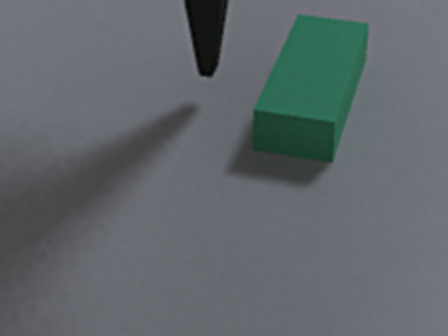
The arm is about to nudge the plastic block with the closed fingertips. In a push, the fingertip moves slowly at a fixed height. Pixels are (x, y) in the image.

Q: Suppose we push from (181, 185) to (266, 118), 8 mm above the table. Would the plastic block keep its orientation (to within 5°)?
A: Yes.
